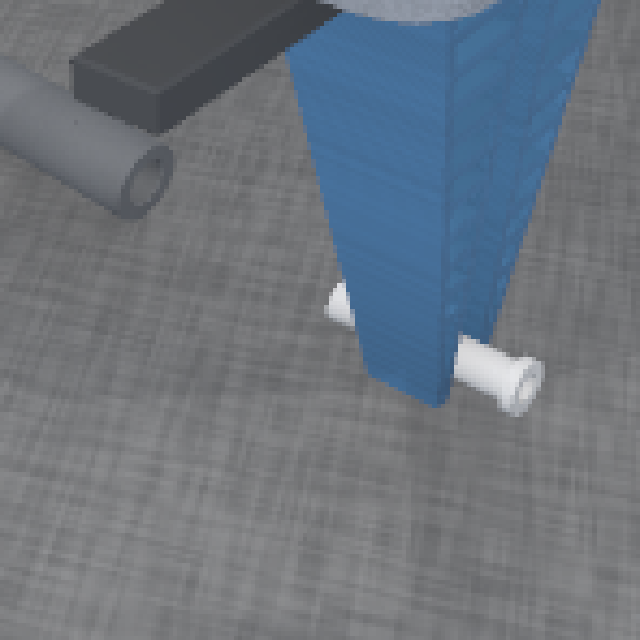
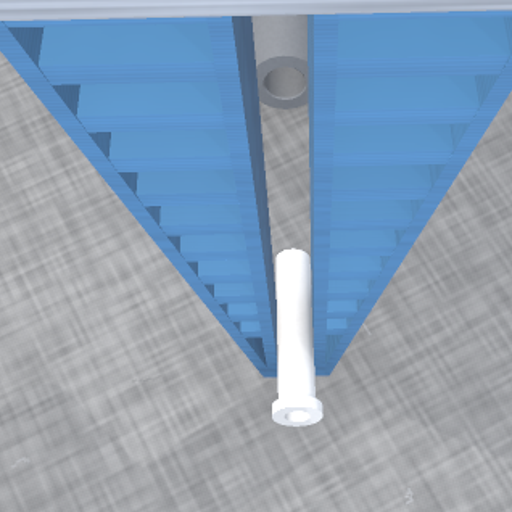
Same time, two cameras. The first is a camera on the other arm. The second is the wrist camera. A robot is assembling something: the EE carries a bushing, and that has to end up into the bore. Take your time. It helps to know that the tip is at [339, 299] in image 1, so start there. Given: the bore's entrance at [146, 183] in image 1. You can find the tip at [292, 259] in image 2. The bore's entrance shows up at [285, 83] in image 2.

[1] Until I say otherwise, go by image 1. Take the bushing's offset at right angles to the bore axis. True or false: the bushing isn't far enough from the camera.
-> False
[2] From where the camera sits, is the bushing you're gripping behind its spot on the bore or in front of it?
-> Behind
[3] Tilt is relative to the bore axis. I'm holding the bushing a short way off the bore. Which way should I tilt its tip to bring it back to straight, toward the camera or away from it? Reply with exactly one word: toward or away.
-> toward
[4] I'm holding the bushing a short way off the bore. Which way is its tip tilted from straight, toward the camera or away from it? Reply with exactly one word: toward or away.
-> away
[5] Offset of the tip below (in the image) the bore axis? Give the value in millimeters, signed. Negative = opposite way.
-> 0.7
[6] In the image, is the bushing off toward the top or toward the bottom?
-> Bottom
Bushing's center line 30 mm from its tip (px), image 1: [510, 380]
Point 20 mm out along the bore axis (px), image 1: [240, 237]
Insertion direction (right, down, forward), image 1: [-0.73, -0.42, 0.54]
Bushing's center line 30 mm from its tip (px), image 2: [297, 402]
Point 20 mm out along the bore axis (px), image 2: [288, 168]
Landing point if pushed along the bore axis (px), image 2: [286, 88]
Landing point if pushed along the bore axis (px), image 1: [147, 188]
